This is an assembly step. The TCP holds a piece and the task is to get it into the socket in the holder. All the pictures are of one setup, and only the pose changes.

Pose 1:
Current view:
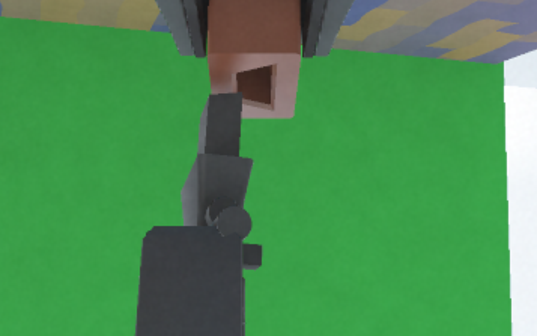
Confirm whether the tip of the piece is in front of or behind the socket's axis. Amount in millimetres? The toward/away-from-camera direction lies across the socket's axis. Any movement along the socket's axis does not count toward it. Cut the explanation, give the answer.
Behind, 0.9 mm

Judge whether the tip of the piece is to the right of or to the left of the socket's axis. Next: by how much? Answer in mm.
Left, 5.0 mm

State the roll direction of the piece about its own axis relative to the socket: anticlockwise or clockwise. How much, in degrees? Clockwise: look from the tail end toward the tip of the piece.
Clockwise, 10.8 degrees

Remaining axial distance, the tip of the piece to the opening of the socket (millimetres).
2.5 mm

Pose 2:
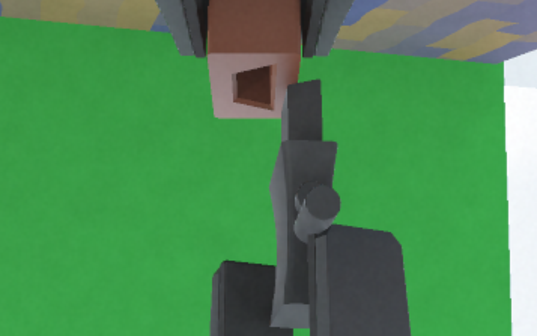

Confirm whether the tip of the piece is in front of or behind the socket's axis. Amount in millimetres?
Behind, 0.3 mm

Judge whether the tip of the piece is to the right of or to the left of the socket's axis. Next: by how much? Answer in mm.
Right, 6.6 mm

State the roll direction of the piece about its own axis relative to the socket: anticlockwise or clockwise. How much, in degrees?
Clockwise, 3.4 degrees

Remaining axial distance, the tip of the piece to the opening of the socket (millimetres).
1.2 mm

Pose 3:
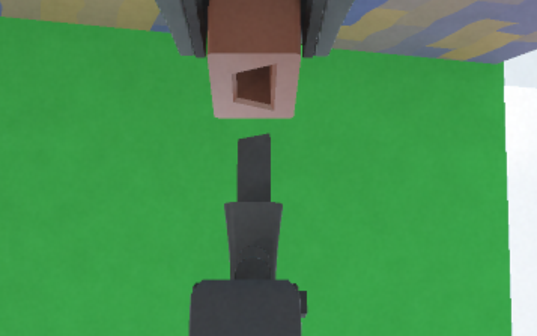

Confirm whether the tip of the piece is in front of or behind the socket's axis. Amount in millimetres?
0.0 mm

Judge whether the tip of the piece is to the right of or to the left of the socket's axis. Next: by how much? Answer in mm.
0.0 mm

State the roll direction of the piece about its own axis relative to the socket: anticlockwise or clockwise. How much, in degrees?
0.0 degrees

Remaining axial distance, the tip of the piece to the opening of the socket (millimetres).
9.3 mm

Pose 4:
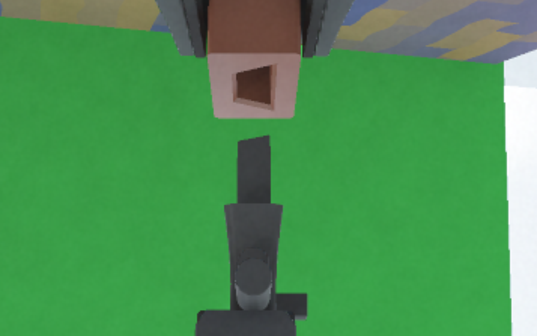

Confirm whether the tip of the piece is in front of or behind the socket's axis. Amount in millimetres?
In front, 0.2 mm

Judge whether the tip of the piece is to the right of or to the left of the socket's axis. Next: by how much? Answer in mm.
0.0 mm

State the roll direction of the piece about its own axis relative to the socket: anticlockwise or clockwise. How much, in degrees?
0.0 degrees

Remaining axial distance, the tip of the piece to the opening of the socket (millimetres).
9.7 mm

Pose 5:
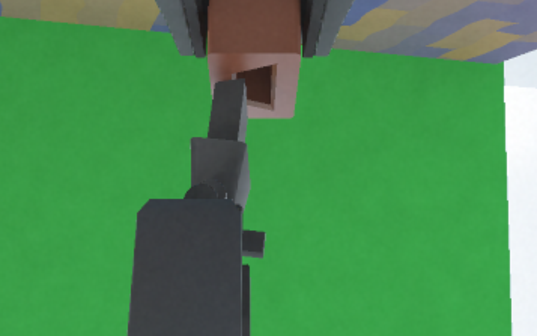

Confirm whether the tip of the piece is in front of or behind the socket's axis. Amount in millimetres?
Behind, 0.3 mm

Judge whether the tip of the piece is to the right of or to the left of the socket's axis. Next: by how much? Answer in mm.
Left, 3.2 mm

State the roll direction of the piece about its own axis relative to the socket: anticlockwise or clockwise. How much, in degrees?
Anticlockwise, 1.2 degrees

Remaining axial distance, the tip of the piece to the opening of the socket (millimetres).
0.9 mm

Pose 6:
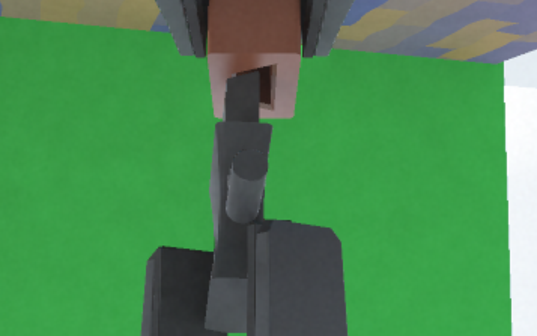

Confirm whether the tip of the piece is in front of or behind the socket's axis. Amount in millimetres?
In front, 0.1 mm

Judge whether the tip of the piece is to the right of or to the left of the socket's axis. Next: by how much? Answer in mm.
Left, 2.1 mm

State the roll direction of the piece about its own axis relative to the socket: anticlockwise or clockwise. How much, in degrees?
Clockwise, 4.7 degrees

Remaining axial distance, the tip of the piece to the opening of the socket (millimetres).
1.1 mm

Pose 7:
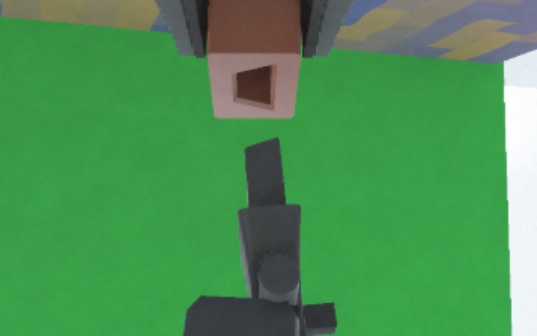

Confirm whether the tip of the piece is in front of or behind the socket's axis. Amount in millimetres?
In front, 6.3 mm

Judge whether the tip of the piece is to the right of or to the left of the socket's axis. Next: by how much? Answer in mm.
Right, 1.1 mm

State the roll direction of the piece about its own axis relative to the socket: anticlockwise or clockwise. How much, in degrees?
Anticlockwise, 0.5 degrees

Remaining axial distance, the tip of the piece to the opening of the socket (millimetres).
12.9 mm

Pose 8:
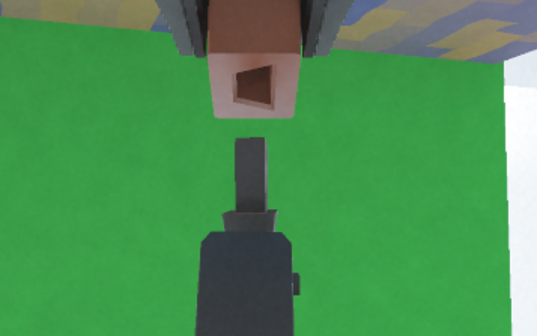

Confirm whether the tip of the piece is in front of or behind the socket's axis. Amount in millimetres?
Behind, 7.0 mm

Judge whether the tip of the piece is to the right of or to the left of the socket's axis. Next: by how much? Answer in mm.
Left, 0.3 mm

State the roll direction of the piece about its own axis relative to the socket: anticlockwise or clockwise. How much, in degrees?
Anticlockwise, 2.6 degrees

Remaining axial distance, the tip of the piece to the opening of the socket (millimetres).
5.4 mm
